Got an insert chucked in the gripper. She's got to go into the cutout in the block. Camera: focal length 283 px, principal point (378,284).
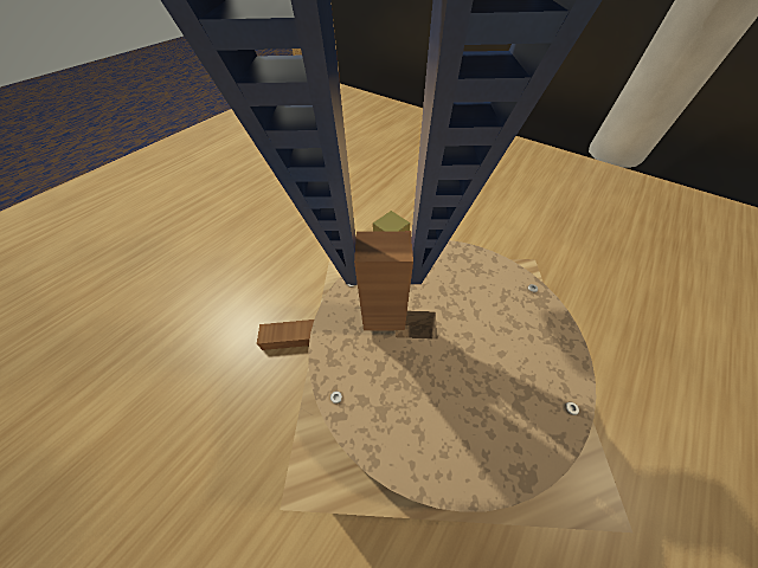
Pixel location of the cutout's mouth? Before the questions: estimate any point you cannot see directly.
(416,324)

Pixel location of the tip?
(384,317)

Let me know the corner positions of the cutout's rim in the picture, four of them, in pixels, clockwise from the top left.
(395,310), (435,311), (437,339), (395,337)

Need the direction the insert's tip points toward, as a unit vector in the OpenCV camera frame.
[0.02, 0.59, 0.81]

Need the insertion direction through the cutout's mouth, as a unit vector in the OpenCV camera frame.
[0.02, 0.58, 0.81]

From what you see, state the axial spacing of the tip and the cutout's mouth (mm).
5.2 mm

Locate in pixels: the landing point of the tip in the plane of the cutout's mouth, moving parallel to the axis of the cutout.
(384,322)

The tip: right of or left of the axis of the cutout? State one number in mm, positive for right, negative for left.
-14.3

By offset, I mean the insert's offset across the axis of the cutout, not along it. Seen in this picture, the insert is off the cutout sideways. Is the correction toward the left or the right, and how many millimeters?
Toward the right, 14.3 mm

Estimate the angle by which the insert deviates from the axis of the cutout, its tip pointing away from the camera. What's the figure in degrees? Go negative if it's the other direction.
0

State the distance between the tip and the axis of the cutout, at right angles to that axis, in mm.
14.3 mm
